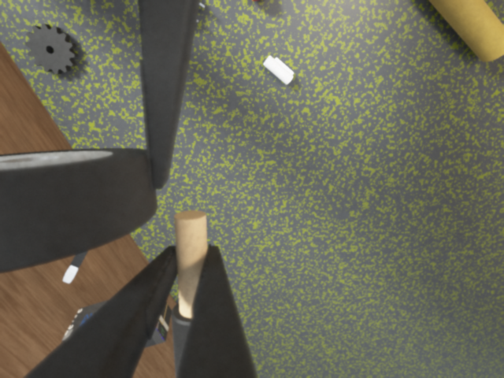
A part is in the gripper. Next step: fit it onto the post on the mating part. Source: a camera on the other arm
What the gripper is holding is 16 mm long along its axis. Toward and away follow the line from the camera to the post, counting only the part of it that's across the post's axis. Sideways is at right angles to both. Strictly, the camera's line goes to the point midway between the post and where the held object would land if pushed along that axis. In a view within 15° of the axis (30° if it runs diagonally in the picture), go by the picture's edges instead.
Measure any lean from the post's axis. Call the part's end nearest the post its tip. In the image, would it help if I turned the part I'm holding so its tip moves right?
No
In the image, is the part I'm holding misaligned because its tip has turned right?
Yes
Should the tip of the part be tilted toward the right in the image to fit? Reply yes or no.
no
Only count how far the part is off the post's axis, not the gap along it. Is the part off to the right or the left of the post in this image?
The left
